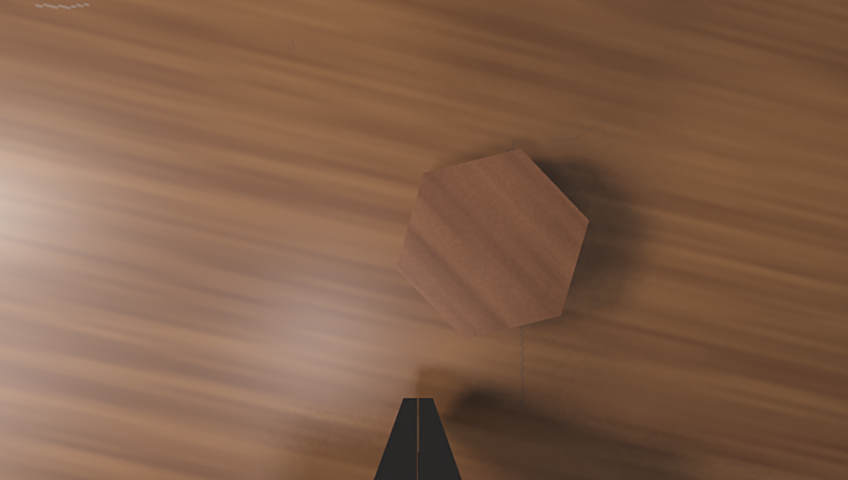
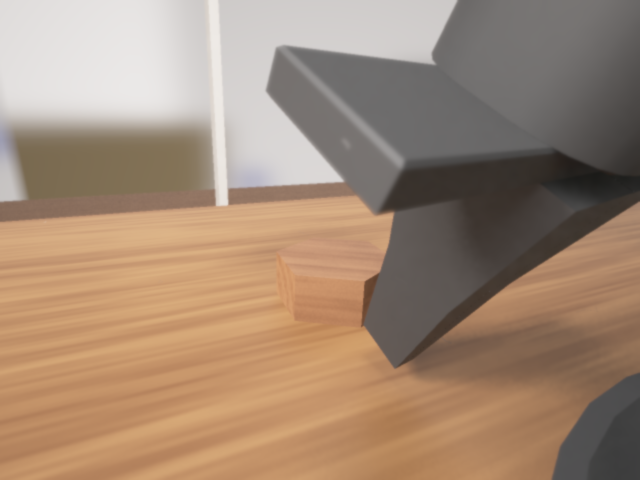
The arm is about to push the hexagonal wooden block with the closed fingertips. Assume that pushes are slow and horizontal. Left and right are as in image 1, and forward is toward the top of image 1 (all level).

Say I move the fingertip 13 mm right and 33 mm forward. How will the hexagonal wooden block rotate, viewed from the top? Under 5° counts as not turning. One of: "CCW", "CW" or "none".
none

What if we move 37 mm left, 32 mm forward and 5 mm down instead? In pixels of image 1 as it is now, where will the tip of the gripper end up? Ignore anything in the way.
[285, 295]

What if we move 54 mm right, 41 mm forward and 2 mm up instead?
[619, 266]
